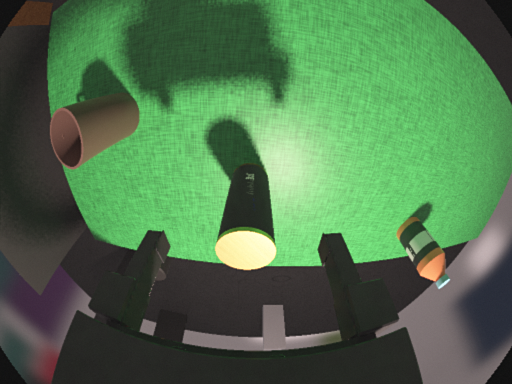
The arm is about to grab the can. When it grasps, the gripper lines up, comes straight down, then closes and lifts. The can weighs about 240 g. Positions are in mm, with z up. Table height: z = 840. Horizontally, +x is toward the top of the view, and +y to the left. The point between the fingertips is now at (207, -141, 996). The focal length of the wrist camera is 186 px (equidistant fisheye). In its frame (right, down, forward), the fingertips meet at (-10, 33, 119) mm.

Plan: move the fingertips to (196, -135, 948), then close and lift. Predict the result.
It slips out as the fingers close.

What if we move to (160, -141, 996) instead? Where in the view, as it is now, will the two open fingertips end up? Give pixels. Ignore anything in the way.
(184, 274) and (306, 277)

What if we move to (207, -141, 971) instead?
(178, 217) and (311, 218)
